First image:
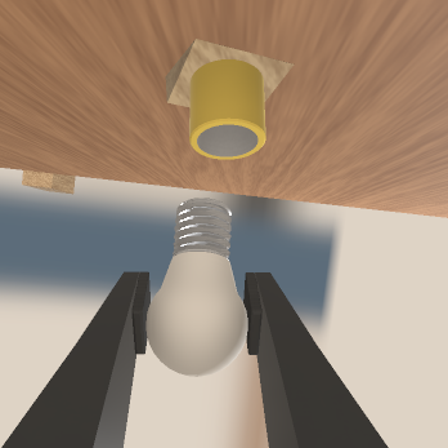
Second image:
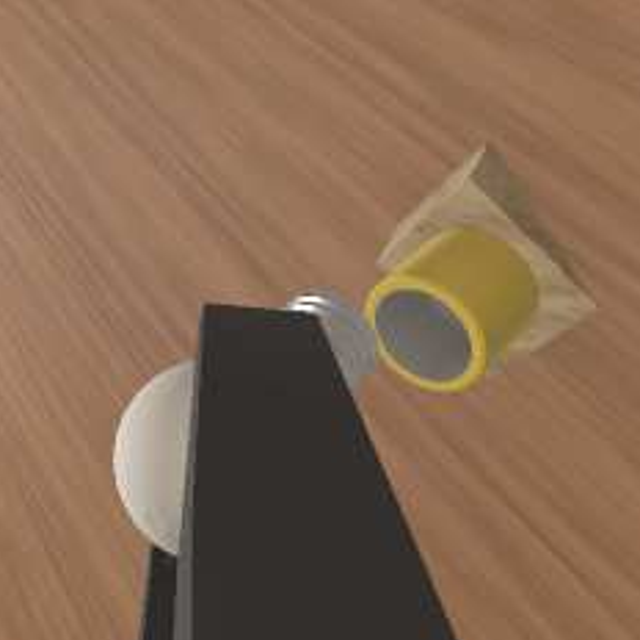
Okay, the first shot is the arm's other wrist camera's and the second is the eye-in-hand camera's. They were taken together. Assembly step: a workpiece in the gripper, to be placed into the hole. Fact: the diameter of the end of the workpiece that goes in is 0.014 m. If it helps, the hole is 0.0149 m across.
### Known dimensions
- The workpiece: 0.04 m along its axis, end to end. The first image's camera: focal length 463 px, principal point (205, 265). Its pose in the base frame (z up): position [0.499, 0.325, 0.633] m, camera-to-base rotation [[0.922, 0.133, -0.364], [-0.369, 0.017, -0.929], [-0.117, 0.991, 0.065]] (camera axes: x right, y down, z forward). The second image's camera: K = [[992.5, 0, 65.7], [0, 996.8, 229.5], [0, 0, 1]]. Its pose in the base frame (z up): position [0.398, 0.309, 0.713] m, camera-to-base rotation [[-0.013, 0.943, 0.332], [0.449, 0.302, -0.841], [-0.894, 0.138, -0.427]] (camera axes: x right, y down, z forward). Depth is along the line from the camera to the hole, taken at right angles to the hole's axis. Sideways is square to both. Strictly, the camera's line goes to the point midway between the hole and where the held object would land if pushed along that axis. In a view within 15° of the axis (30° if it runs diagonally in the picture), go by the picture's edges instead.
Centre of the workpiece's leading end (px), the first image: (204, 210)
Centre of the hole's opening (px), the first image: (227, 141)
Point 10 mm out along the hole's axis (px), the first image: (227, 179)
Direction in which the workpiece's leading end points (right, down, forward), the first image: [0.05, -0.93, 0.37]
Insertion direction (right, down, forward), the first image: [0.00, -0.96, 0.27]
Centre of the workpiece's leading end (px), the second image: (332, 334)
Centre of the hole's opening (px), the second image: (421, 335)
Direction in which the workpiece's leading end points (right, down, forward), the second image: [0.64, -0.43, 0.63]
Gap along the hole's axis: 15.3 mm
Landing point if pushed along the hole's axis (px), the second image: (394, 282)
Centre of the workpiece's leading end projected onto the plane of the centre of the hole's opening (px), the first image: (204, 155)
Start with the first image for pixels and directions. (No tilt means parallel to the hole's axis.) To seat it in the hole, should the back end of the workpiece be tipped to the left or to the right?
right
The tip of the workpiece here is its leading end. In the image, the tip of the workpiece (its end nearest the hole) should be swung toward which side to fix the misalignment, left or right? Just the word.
left
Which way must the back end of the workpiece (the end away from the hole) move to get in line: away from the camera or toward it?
Away from the camera
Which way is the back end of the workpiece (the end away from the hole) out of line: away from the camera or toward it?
Toward it
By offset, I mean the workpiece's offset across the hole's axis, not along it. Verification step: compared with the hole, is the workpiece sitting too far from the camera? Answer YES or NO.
YES
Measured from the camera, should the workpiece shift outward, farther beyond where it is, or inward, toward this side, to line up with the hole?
Inward
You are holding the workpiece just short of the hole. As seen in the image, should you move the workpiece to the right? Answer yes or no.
Yes
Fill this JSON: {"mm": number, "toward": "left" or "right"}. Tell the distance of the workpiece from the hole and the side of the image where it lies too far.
{"mm": 5.8, "toward": "left"}
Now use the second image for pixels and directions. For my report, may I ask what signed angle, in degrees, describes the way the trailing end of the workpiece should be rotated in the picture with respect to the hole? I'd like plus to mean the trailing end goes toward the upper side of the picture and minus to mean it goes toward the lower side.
+5°
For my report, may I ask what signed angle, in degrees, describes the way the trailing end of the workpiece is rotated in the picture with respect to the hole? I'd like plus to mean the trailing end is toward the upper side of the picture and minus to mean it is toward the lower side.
-5°
